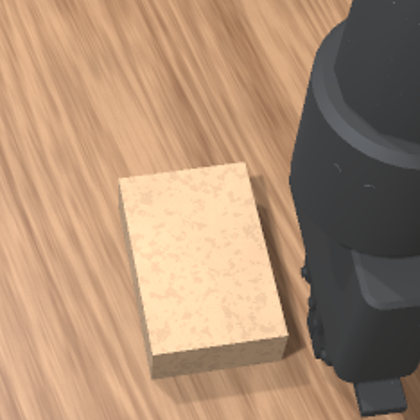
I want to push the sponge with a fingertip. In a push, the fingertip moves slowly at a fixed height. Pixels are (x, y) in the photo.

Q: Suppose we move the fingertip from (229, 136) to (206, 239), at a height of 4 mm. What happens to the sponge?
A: It slides along with almost no turn.
